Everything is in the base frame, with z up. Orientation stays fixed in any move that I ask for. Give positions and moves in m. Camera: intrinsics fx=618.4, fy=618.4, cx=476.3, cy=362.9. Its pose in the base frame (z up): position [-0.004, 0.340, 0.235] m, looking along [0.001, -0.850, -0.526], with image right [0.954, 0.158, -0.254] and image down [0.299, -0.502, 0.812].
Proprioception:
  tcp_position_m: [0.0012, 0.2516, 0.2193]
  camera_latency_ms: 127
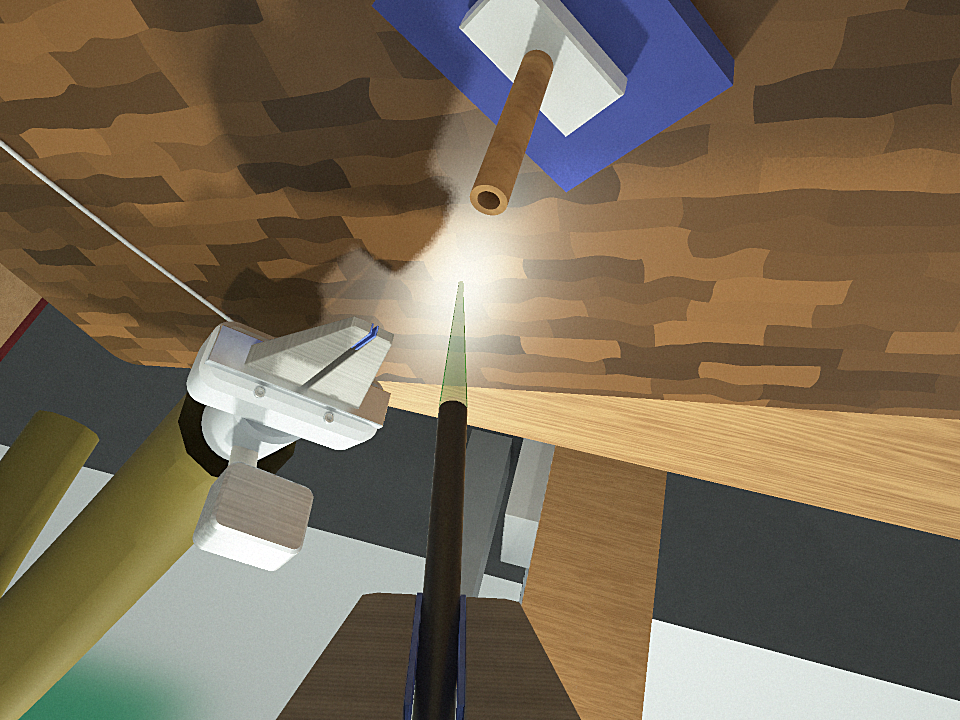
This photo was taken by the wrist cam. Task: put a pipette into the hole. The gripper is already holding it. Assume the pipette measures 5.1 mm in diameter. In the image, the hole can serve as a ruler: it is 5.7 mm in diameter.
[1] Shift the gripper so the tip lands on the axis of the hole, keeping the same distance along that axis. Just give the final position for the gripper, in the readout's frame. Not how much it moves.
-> [0.0008, 0.2522, 0.2193]

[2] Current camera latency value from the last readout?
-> 127 ms
